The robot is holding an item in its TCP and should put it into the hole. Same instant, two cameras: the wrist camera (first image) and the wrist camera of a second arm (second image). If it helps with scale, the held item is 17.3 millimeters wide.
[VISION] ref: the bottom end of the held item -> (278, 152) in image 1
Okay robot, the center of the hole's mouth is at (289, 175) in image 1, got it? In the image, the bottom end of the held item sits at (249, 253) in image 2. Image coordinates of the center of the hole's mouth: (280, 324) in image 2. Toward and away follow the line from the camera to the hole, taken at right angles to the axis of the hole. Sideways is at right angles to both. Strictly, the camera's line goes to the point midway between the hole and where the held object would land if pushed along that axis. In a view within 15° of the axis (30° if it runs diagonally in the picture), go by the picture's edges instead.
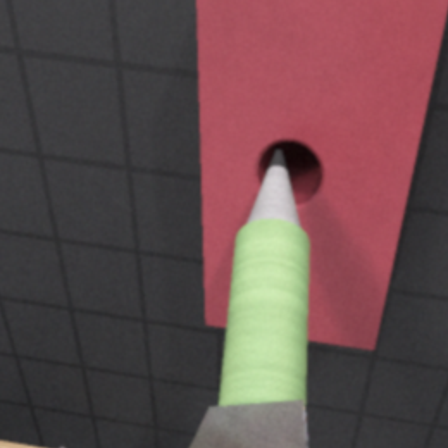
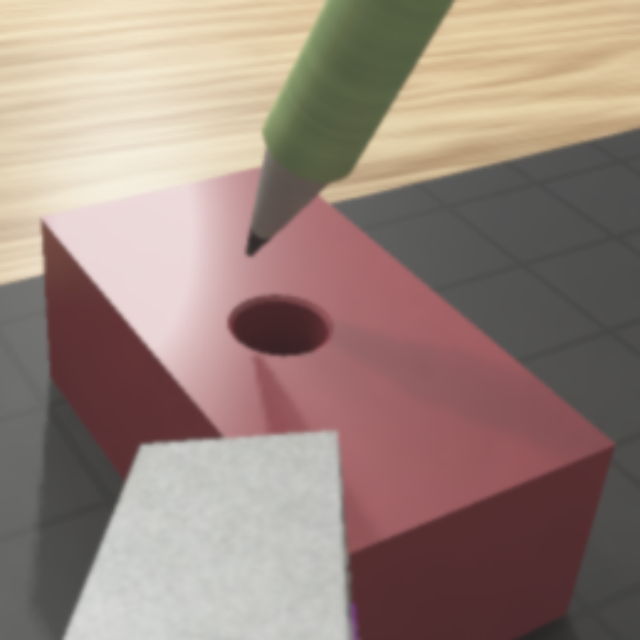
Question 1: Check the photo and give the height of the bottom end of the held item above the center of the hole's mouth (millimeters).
10.7 mm
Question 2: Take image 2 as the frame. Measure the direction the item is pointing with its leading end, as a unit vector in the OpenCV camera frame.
[-0.37, 0.58, 0.73]
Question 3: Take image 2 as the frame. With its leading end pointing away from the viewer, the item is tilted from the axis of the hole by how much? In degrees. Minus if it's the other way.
15
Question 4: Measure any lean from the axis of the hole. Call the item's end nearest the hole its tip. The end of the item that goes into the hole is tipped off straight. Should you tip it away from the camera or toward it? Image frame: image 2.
toward
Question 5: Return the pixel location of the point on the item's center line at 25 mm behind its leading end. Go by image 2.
(299, 163)
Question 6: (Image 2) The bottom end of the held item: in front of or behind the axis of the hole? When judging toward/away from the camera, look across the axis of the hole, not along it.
behind
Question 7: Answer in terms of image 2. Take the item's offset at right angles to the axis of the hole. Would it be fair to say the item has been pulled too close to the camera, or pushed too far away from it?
pushed
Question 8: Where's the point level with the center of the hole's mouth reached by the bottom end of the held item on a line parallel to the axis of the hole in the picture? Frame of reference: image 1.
(285, 138)
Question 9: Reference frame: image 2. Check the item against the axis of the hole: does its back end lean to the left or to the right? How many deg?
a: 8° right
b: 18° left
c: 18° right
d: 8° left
c
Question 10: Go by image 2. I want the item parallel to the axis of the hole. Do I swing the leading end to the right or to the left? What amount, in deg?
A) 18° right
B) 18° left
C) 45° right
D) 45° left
A
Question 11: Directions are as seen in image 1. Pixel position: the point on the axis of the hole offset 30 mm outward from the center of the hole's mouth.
(270, 222)
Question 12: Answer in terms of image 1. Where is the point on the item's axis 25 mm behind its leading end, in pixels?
(273, 228)
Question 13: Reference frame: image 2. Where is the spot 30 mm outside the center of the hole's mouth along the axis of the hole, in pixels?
(291, 184)
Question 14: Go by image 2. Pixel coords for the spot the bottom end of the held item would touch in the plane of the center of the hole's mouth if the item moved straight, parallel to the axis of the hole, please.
(246, 300)
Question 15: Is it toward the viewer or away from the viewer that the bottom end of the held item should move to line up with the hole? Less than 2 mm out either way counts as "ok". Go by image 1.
away
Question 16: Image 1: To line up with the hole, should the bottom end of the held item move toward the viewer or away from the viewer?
away
